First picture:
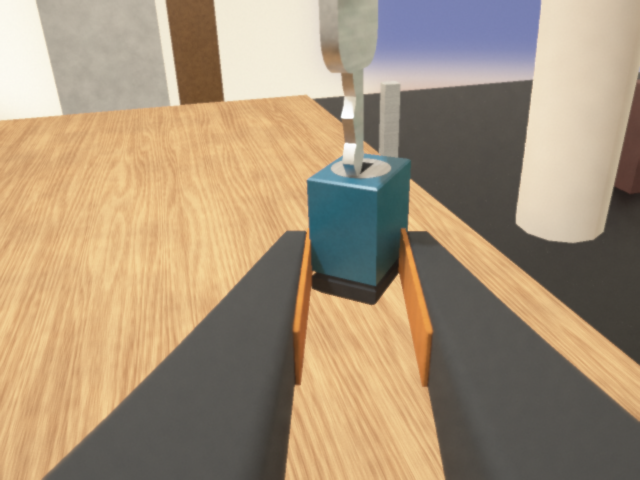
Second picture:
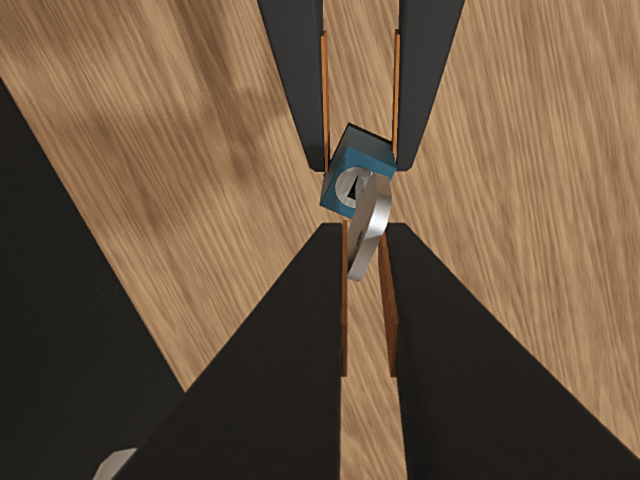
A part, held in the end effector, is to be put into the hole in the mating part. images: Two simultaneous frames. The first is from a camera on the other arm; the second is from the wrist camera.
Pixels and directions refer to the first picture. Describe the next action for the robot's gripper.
Turn the part 5 deg clockwise, as seen from its back end. Shift the part 1.6 mm right and 4.2 mm to the far side. Then guide it straight in.

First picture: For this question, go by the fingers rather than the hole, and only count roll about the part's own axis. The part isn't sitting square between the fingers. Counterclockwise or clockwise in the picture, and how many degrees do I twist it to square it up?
Counterclockwise, 20°

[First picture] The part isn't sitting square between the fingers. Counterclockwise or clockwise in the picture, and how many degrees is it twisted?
Clockwise, 20°

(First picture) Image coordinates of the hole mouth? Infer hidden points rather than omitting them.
x=360, y=167

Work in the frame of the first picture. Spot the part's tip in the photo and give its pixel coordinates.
x=353, y=174

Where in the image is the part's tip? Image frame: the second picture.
x=363, y=174

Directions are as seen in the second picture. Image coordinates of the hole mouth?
x=357, y=187

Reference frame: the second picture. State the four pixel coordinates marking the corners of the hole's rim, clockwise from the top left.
x=357, y=174, x=367, y=179, x=356, y=200, x=346, y=196

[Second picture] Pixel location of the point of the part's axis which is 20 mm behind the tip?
x=364, y=204

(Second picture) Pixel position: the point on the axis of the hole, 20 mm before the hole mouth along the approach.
x=357, y=217

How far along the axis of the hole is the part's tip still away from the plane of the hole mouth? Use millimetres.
0.2 mm

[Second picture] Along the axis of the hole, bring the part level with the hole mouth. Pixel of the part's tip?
x=363, y=174

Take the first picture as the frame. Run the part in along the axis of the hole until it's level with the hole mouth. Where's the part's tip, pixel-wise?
x=353, y=174
